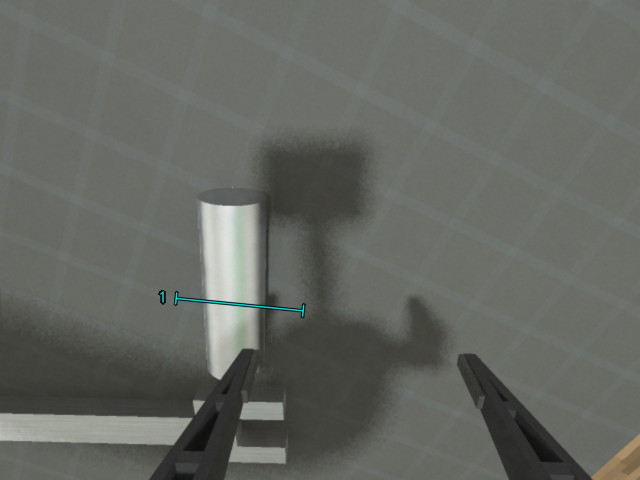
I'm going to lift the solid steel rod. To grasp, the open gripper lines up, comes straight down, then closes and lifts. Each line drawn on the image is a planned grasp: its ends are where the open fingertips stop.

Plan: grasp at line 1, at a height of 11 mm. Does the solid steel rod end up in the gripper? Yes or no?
Yes
